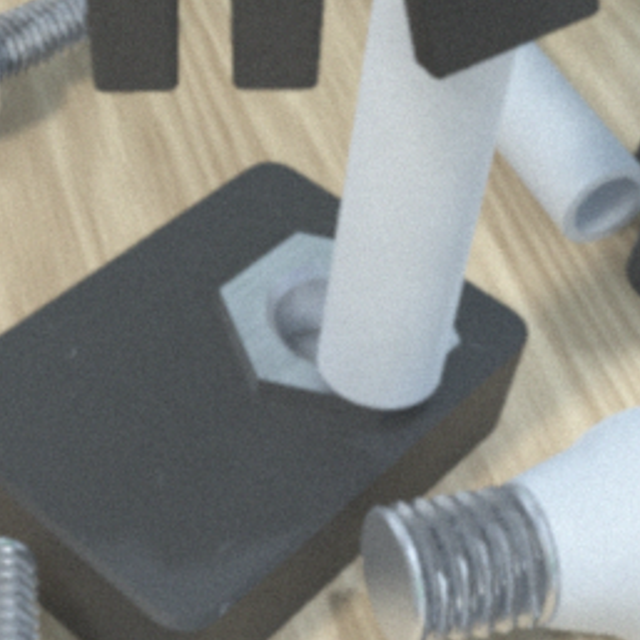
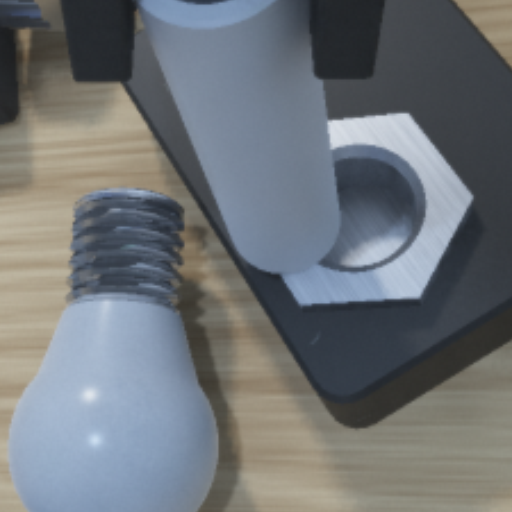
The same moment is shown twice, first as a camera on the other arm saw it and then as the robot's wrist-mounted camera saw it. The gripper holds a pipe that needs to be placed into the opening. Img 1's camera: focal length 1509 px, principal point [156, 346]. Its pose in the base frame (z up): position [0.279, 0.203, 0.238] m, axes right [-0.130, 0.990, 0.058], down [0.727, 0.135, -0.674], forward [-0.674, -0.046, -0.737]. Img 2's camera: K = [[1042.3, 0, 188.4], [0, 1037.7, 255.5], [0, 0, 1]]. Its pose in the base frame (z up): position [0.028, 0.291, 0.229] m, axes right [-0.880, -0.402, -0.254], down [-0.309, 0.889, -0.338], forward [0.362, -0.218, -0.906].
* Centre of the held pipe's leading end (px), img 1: [378, 364]
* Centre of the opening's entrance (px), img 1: [338, 314]
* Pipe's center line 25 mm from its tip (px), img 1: [399, 259]
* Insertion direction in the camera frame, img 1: [-0.06, 0.67, 0.74]
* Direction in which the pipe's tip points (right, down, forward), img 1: [-0.04, 0.72, 0.69]
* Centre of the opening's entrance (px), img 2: [354, 206]
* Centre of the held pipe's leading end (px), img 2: [284, 221]
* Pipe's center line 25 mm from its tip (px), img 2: [270, 170]
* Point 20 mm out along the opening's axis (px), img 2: [343, 165]
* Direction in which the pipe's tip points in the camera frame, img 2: [0.18, 0.34, 0.92]
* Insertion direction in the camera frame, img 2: [0.25, 0.34, 0.91]
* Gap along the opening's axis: 1.0 mm
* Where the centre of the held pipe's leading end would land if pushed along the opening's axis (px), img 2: [285, 223]
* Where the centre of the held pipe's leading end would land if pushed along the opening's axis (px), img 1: [378, 367]
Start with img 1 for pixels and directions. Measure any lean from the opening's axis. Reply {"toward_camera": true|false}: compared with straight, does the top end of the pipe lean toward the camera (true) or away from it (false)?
{"toward_camera": false}
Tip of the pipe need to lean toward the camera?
No
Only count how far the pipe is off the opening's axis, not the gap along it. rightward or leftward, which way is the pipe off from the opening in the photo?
rightward
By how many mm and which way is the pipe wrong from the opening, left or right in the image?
9.3 mm right
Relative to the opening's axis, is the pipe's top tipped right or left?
Left
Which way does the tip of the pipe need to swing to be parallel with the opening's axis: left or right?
Left
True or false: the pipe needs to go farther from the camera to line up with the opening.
True
